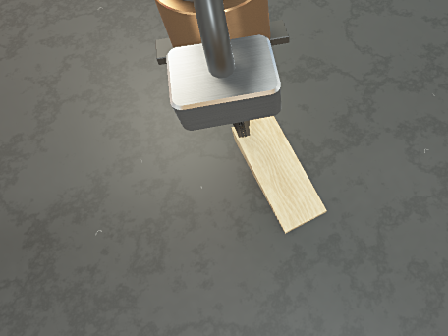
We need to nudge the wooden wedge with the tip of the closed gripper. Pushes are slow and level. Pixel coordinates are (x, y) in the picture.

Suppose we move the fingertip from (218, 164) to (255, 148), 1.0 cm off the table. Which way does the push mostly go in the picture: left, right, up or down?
right

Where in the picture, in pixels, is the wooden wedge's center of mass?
(270, 158)

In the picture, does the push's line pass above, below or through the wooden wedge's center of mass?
Above it

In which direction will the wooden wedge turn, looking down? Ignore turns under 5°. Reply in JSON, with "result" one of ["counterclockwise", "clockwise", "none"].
{"result": "clockwise"}
